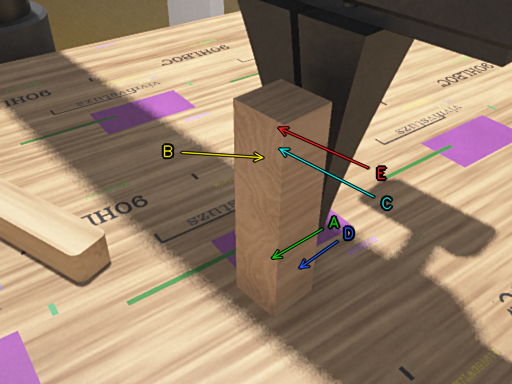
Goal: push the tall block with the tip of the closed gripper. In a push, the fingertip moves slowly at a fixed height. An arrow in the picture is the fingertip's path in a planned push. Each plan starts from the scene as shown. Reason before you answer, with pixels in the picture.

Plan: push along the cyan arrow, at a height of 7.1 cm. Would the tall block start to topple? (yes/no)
Center of mass: (277, 207)
Path: (373, 196) to (280, 149)
The push is 7.1 cm up, and the edge of the base is 1.2 cm past the center of mass.
Tipping takes table friction over about 0.2, and most tables have more.
Answer: yes

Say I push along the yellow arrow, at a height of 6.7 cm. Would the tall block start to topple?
Center of mass: (277, 207)
Path: (181, 152) to (262, 157)
The push is 6.7 cm up, and the edge of the base is 1.5 cm past the center of mass.
Tipping takes table friction over about 0.2, and most tables have more.
Answer: Yes.
